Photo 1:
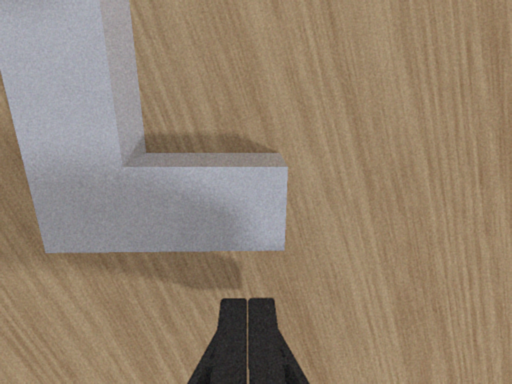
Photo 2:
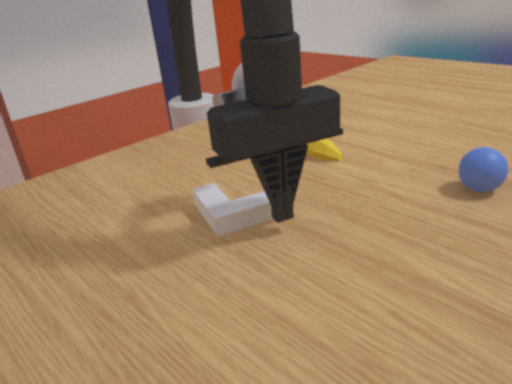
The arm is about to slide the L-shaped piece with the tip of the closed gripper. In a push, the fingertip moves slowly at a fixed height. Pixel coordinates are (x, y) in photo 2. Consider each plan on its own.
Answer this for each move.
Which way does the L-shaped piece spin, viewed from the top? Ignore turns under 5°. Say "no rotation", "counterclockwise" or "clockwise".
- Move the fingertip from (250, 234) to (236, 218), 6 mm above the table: no rotation
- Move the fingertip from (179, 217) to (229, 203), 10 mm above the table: clockwise
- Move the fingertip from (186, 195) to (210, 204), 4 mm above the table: no rotation
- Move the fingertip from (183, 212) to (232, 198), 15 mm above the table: clockwise
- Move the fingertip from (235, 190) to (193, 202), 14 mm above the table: counterclockwise
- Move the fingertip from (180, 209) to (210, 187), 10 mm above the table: clockwise
